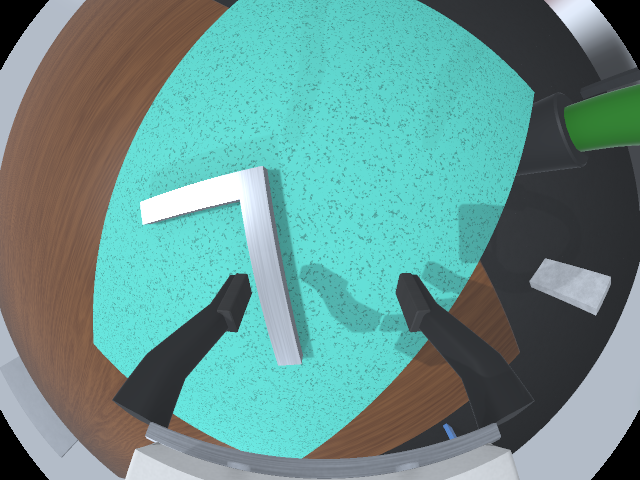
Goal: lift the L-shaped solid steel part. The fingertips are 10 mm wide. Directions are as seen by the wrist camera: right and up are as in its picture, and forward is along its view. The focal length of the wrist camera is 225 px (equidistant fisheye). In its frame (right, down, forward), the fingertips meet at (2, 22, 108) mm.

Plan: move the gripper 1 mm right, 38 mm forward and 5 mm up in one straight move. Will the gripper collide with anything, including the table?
Yes.

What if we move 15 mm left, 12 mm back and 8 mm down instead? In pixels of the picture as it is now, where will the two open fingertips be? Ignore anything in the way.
(215, 303) and (374, 307)

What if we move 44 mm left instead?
(179, 279) and (309, 285)

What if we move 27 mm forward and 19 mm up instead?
(262, 245) and (382, 245)
